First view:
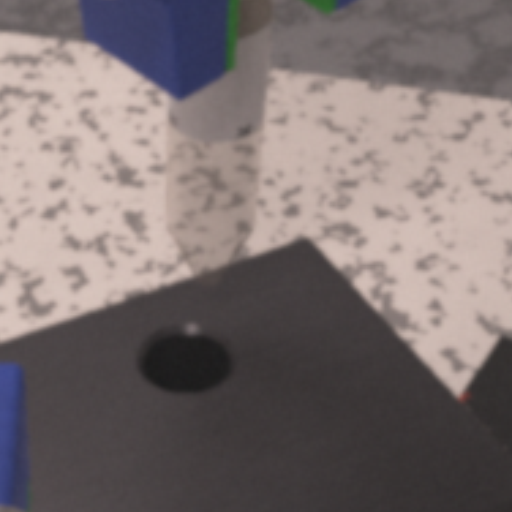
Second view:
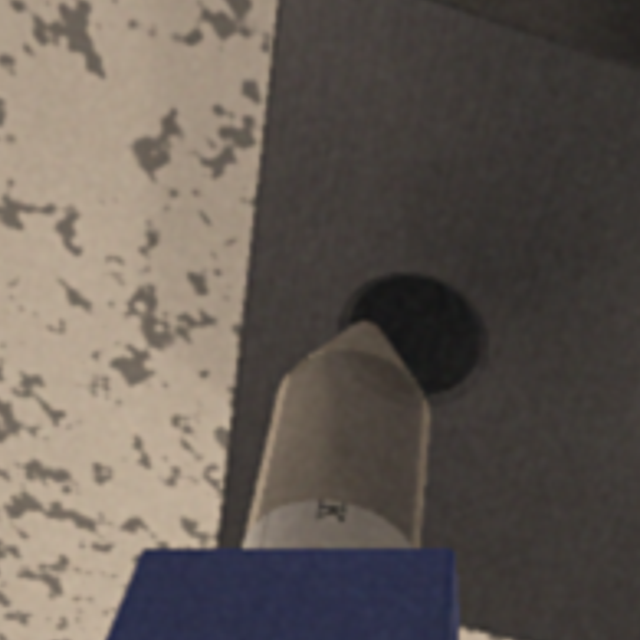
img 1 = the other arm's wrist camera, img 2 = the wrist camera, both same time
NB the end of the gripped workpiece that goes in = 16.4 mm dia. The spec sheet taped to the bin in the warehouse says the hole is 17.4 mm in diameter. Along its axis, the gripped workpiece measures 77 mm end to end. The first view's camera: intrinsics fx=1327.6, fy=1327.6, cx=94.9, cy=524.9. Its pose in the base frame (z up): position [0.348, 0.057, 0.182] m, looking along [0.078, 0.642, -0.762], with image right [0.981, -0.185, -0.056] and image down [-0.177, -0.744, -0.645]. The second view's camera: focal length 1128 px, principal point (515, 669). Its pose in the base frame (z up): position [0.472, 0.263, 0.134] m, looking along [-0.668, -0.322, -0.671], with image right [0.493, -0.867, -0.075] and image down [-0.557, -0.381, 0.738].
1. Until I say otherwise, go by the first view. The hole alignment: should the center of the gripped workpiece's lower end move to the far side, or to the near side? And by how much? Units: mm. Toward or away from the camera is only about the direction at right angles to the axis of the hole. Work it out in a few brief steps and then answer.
The first view: tip at (207, 278), hole at (186, 358)
The second view: tip at (365, 337), hole at (413, 343)
Let g be the gap along the axis, d the offset away from the first view's camera, and s the offset to the right in the first view
s ≈ 3.9 mm
In the first view it looks 15.0 mm out along the axis: 0.73 g + 0.68 d - 0.01 s = 15.0
In the second view it looks -5.5 mm across the axis (right is positive): -0.89 d + 0.46 s = -5.5
Solving: g = 13.0 mm, d = 8.2 mm
Answer: Near side, 8.2 mm
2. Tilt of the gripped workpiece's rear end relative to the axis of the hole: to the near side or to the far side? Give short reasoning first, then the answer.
If it were straight, the gripped workpiece would be seen about 51° from end-on
It's seen about 46° from end-on
Its rear end leans 51 - 46 = 5° to the near side, so its tip points to the far side
Answer: Near side
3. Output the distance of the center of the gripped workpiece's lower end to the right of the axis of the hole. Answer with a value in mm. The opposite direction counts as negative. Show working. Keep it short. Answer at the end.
Tip at (207, 278), hole at (186, 358)
Gap along the axis ≈ 12.8 mm
Pushed straight in, it lands at (206, 329)
Its miss has a component of 19.8 px right
Scale that way ≈ 5.12 px/mm
Offset = 19.8 / 5.12 = 3.9 mm
Answer: 3.9
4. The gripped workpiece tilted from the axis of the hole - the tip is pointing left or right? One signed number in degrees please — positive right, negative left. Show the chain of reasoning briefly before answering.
Tip at (207, 278)
30 mm back along its center line: (213, 150)
If it were straight, that would be at (208, 142)
The difference has a component of 5.0 px right
At about 5.81 px/mm, that's 5.0 / 5.81 = 0.9 mm
Its rear end leans asin(0.9 / 30) = 2° that way, so its tip points left
Answer: -2
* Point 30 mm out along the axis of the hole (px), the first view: (186, 232)
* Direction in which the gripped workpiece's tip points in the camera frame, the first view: [0.03, 0.59, 0.81]
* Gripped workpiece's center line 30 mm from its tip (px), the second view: (339, 510)
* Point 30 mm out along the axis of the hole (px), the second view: (377, 489)
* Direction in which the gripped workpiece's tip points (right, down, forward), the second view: [0.00, -0.76, 0.65]
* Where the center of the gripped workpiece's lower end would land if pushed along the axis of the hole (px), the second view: (382, 281)
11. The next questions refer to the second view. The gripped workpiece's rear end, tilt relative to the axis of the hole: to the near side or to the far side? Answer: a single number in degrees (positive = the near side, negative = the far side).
0
